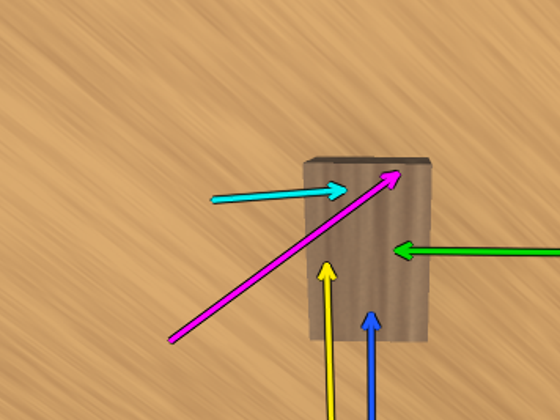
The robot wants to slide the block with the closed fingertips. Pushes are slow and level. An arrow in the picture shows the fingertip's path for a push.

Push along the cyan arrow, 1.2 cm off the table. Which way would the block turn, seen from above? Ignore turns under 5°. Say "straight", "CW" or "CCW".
CW
